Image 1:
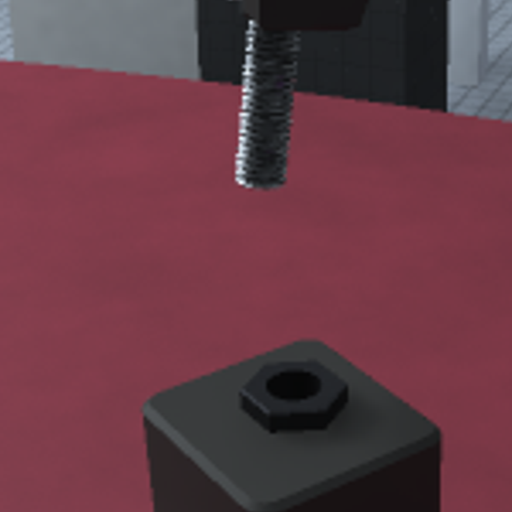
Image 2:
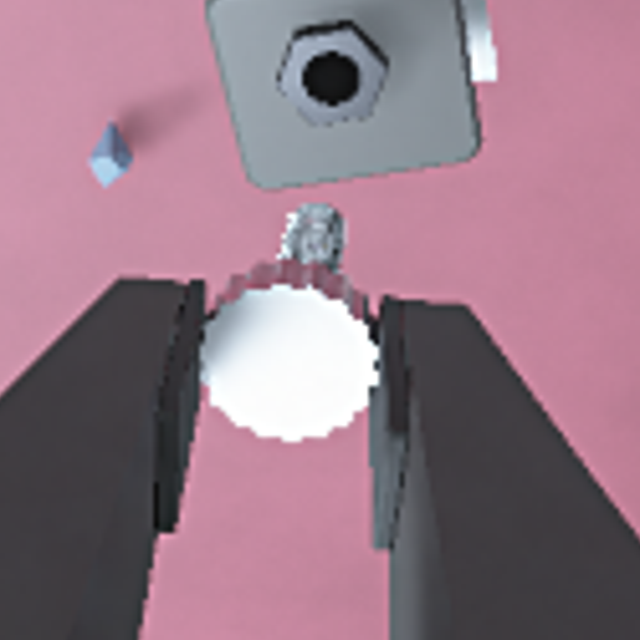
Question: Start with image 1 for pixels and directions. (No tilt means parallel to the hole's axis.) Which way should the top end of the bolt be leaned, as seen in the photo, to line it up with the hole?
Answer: Left
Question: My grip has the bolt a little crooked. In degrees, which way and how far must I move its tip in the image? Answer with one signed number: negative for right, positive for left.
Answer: -6.7°
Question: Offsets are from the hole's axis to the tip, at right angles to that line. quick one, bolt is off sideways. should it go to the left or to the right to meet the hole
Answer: to the right
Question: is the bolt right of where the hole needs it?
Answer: no
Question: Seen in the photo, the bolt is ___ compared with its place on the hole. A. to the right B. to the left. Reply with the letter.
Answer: B
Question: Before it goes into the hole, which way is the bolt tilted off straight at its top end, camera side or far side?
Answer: Far side
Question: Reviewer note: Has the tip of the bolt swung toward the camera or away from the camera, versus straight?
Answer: The tip has swung 5.2° toward the camera.
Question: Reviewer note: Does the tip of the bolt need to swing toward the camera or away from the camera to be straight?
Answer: The tip needs to swing 5.2° away from the camera.
